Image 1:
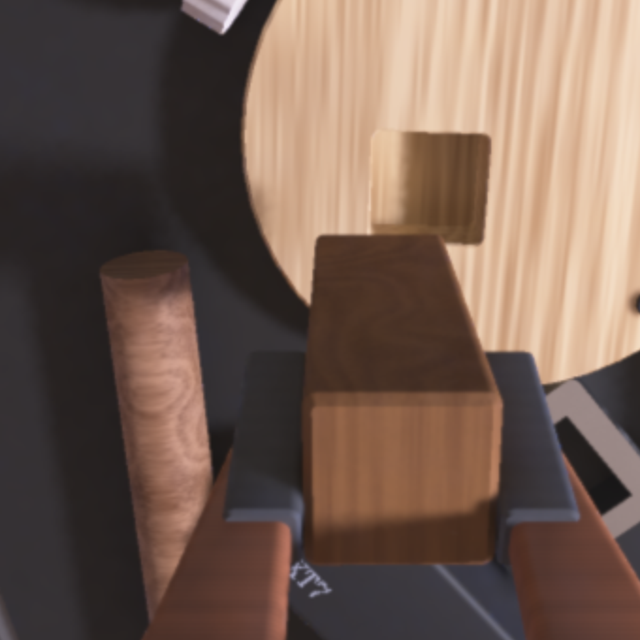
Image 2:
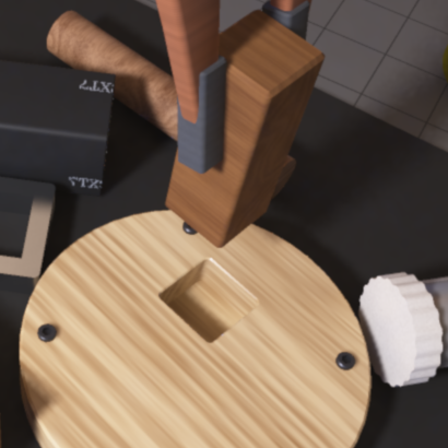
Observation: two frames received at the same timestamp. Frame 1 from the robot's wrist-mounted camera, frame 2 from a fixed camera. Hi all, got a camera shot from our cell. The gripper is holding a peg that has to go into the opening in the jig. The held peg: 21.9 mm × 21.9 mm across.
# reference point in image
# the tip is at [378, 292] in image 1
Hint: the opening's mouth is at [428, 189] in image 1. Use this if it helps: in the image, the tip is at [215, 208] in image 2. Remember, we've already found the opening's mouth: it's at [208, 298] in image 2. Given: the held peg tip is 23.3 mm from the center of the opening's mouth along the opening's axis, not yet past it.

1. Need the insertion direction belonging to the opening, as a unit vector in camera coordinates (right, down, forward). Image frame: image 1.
[-0.01, -0.28, 0.96]
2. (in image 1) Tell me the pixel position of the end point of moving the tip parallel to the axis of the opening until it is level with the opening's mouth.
[373, 250]
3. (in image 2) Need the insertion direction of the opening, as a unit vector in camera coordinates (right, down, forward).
[-0.06, 0.53, 0.84]
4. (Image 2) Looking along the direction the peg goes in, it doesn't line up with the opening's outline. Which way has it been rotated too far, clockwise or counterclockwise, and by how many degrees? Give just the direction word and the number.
counterclockwise 1.8
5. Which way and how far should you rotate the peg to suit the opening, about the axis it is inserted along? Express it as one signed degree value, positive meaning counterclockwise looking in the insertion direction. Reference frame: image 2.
-1.8°
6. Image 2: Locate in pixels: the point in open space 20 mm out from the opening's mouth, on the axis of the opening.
[221, 261]
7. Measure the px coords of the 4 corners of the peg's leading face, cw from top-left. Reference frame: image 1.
[321, 238], [436, 238], [434, 344], [322, 345]
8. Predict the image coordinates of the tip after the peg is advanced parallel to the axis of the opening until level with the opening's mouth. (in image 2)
[201, 254]
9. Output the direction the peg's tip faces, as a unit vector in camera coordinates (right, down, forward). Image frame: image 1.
[-0.01, -0.28, 0.96]
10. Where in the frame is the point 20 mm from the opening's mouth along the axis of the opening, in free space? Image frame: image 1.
[439, 217]
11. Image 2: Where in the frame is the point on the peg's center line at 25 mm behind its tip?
[232, 151]
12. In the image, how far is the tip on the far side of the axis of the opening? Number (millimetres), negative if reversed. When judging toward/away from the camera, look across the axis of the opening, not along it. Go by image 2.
15.1
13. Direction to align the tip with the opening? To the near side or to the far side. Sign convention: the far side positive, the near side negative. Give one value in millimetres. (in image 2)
-15.1
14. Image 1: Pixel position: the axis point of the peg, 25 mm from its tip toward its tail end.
[385, 352]
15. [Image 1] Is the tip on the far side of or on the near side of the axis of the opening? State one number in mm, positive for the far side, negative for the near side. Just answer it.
9.7
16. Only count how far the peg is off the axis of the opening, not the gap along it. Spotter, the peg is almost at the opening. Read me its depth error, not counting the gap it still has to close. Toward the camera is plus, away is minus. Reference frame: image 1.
-9.7 mm
